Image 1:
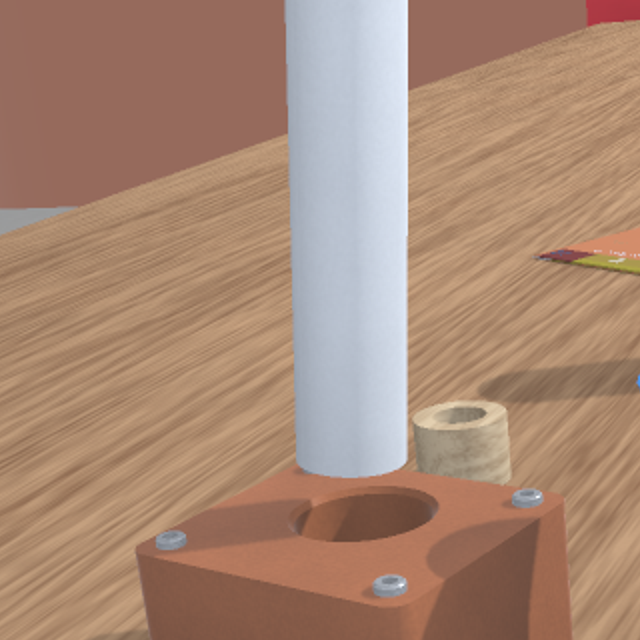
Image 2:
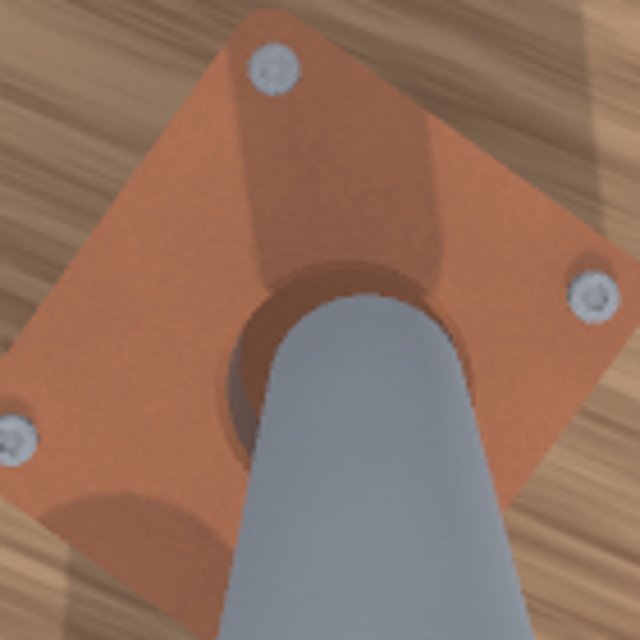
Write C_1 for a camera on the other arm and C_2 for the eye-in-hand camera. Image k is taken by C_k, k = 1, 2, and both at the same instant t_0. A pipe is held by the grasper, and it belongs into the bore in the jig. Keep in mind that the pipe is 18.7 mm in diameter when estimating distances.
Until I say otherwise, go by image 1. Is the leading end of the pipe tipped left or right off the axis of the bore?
left
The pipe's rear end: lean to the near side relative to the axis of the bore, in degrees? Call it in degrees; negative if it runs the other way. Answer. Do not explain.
1
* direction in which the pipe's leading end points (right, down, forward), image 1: [0.02, 0.93, 0.37]
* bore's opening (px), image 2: (344, 388)
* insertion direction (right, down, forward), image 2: [0.01, -0.03, 1.00]
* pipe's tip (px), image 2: (366, 391)
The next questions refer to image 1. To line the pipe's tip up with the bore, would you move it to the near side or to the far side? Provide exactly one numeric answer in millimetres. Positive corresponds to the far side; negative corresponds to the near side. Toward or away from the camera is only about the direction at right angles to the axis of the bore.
-2.1
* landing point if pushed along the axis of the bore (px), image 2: (365, 378)
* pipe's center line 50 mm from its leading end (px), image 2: (372, 570)
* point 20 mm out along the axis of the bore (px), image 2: (344, 421)
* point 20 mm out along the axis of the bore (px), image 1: (350, 400)
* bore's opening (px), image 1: (362, 512)
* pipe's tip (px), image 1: (351, 458)
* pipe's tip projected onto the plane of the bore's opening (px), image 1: (357, 509)
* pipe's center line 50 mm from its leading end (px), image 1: (348, 157)
